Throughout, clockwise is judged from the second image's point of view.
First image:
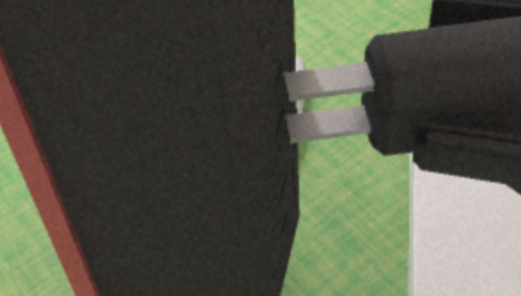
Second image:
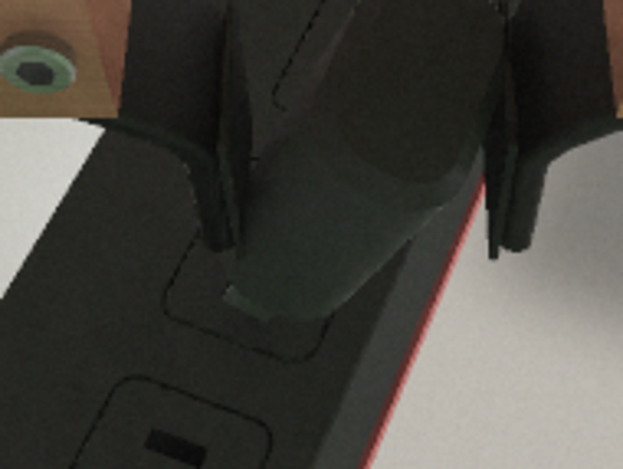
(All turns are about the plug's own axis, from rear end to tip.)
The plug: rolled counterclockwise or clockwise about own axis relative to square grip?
Clockwise
